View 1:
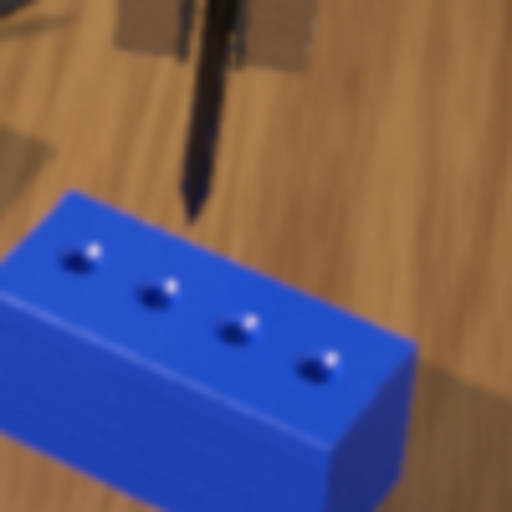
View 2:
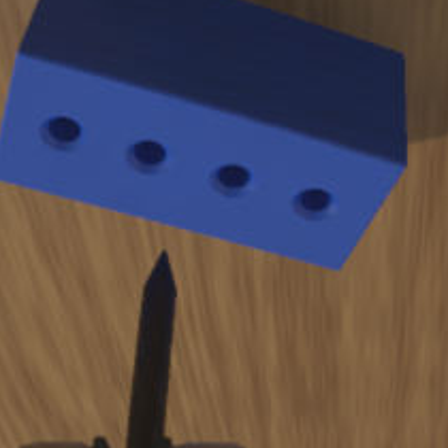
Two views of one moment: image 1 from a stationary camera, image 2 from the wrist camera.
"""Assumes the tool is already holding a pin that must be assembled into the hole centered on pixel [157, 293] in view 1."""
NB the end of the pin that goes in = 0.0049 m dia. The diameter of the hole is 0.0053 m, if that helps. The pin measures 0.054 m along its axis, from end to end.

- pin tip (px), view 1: (190, 226)
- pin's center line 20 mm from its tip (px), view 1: (204, 123)
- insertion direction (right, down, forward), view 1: [0.01, 0.83, 0.56]
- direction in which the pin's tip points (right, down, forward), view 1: [-0.03, 0.83, 0.55]
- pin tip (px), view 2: (164, 251)
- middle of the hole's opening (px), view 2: (148, 157)
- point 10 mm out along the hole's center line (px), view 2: (139, 204)
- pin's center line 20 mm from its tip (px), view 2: (152, 363)
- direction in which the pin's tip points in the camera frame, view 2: [-0.07, -0.80, 0.59]
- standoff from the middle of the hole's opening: 16.9 mm
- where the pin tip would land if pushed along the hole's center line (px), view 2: (178, 170)
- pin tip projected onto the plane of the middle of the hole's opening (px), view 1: (183, 309)
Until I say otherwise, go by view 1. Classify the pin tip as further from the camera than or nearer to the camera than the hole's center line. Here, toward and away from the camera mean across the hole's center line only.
nearer
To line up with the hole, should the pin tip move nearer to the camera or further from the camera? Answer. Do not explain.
further
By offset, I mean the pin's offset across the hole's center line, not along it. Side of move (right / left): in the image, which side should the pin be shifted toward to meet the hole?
Left
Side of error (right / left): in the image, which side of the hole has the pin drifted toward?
Right
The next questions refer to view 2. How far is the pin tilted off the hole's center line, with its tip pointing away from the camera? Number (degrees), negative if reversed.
1
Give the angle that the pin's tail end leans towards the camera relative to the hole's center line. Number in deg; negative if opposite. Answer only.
1
